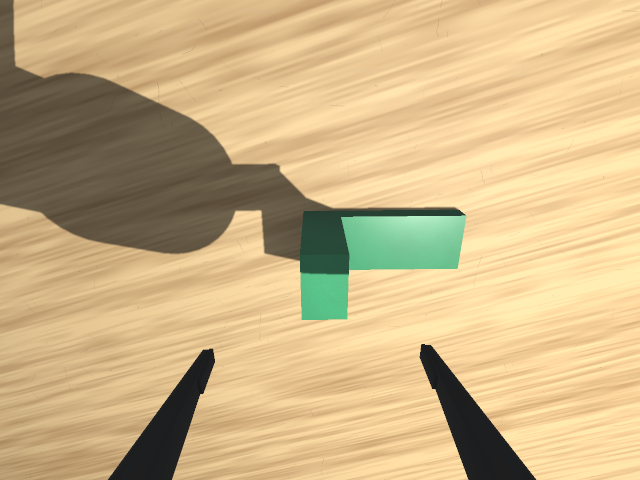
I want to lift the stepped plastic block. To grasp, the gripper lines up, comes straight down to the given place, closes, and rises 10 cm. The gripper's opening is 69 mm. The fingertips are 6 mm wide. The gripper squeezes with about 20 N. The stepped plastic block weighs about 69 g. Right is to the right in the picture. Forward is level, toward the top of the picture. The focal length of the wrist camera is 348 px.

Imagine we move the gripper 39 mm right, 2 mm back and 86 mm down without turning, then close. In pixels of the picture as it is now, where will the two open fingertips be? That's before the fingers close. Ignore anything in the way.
[324, 251] and [445, 249]

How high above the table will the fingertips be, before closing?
23 mm

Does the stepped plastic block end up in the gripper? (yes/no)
no

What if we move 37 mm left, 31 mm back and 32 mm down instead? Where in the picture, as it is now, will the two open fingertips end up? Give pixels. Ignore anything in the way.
[159, 361] and [312, 358]

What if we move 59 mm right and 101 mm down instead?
[356, 237] and [470, 235]

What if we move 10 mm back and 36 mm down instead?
[238, 316] and [394, 313]

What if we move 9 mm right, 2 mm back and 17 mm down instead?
[250, 328] and [430, 324]

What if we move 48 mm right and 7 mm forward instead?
[359, 335] and [567, 331]

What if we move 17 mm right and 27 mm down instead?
[274, 307] and [443, 304]

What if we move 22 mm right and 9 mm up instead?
[279, 372] and [498, 368]
